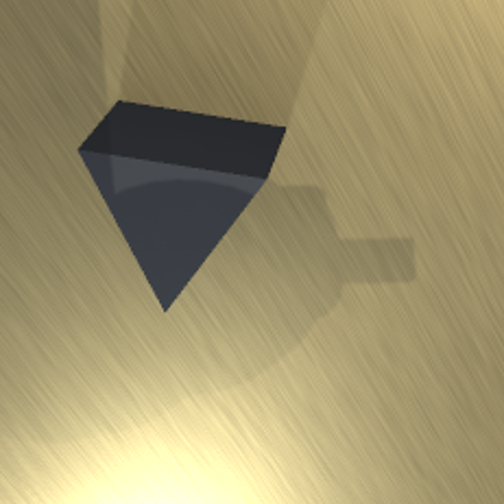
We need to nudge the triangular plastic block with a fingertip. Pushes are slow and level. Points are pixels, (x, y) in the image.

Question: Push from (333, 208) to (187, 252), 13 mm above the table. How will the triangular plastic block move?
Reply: It slides, and turns clockwise by about 25° (seen from above).
